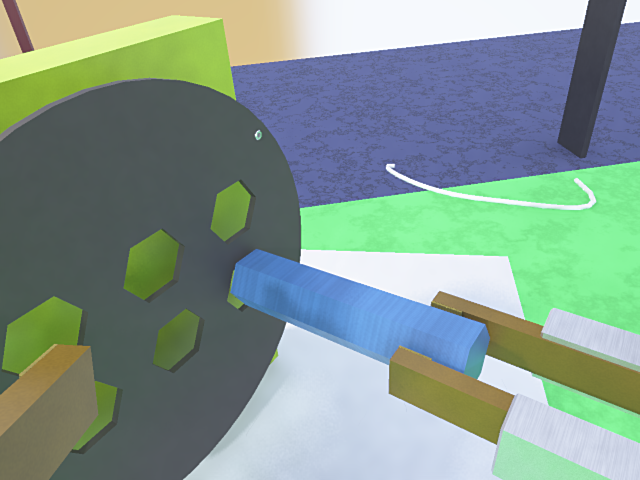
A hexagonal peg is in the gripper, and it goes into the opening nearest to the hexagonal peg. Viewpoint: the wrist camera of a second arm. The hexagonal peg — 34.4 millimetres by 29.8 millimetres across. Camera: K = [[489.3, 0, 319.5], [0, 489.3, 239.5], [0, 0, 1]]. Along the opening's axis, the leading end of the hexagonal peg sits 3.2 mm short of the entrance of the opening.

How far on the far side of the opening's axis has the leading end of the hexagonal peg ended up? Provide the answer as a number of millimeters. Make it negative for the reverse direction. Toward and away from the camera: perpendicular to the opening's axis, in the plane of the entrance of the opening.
-4.3
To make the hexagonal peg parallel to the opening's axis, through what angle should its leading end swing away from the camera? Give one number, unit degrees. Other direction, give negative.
-4
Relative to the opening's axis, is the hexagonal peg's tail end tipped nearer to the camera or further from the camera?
nearer
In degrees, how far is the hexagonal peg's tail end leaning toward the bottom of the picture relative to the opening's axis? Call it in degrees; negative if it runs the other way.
-1
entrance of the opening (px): [248, 283]
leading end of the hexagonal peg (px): [251, 276]
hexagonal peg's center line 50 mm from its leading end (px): [318, 302]
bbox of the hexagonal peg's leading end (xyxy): [231, 250, 269, 303]
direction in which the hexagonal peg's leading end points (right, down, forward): [-0.80, -0.23, 0.55]
